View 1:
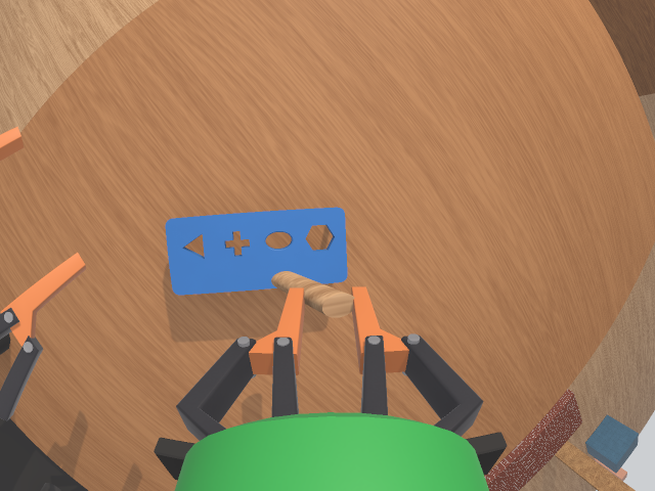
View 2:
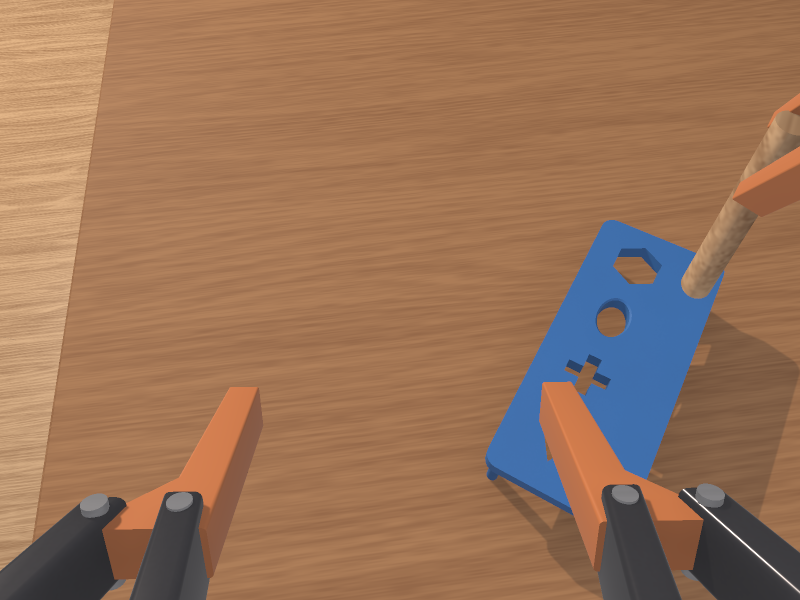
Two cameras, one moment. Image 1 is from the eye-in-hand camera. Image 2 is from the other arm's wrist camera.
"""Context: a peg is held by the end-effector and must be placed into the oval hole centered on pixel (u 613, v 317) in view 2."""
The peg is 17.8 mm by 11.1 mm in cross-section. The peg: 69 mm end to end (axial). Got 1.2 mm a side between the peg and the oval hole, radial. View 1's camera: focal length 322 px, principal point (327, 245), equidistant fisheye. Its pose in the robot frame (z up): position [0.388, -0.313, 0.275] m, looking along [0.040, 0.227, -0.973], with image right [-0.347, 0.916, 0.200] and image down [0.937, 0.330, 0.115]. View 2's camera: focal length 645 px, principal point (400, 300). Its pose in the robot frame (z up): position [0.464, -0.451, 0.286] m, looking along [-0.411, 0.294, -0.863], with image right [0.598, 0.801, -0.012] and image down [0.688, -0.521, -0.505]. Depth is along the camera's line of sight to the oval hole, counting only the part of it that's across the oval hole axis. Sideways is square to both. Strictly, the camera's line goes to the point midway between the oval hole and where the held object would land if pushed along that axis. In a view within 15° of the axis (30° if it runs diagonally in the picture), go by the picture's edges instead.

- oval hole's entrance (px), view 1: (278, 240)
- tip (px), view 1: (284, 279)
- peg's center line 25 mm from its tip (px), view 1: (300, 287)
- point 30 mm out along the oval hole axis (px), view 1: (281, 245)
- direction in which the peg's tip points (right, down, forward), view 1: [-0.48, -0.07, 0.88]
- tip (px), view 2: (696, 284)
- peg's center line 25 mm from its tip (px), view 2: (726, 233)
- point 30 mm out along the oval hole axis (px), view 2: (633, 282)
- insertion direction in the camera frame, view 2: [0.01, 0.51, 0.86]
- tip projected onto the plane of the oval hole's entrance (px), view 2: (657, 337)
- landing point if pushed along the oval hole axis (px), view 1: (280, 267)
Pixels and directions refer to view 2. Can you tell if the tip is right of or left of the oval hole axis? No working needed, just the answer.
right
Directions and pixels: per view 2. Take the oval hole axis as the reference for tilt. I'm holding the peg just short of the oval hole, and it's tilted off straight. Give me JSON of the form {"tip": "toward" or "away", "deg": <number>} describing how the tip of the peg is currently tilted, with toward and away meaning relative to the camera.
{"tip": "toward", "deg": 16.8}
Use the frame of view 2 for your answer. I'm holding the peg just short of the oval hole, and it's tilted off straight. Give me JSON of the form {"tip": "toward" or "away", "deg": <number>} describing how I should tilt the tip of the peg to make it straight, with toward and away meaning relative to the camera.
{"tip": "away", "deg": 16.8}
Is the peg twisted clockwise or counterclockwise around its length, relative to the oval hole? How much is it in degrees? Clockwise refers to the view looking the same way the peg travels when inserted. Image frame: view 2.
1.8 deg clockwise
